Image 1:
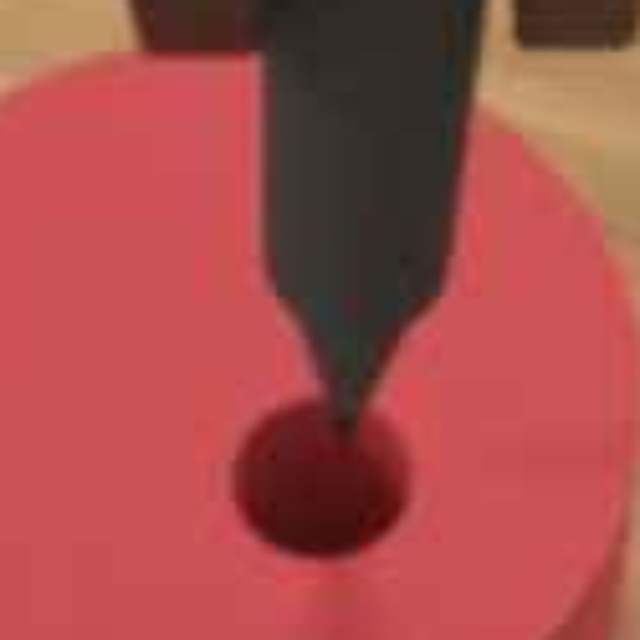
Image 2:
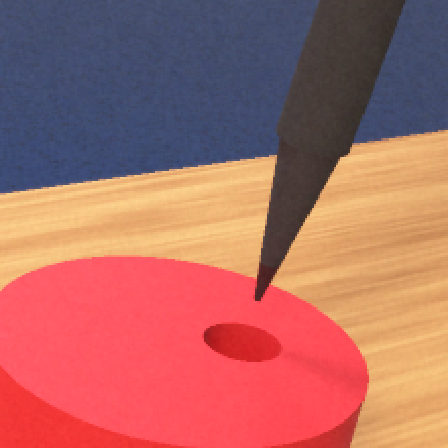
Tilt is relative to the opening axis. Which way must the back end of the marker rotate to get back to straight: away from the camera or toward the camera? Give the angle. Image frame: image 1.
Away from the camera, 5°

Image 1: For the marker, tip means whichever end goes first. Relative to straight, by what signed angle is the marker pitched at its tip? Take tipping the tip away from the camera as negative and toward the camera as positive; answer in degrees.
-5°

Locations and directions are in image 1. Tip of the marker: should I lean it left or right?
Right.

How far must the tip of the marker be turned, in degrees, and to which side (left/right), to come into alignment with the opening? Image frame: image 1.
3 degrees, right

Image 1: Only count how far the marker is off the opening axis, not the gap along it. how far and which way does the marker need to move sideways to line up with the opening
2.2 mm left

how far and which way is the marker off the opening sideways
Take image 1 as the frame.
2.2 mm right
